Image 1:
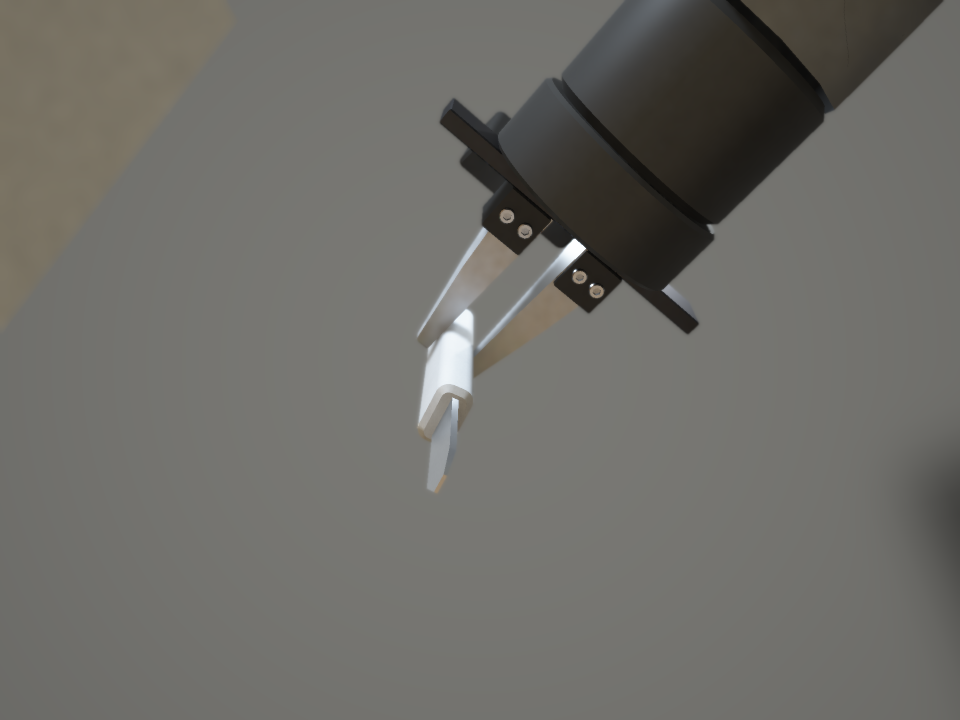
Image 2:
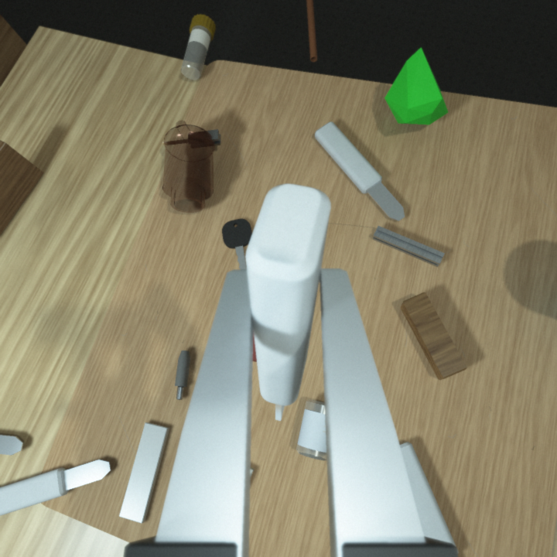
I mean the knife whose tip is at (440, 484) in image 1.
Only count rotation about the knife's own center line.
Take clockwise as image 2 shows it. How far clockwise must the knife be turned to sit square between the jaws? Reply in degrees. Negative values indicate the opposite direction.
-14
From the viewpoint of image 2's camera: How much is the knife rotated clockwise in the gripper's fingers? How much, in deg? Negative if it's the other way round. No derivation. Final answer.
+14
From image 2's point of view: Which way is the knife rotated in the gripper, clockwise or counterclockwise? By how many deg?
clockwise, 14°
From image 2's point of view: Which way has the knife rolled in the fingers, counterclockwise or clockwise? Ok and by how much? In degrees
clockwise, 14°
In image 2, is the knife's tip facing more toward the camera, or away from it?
away
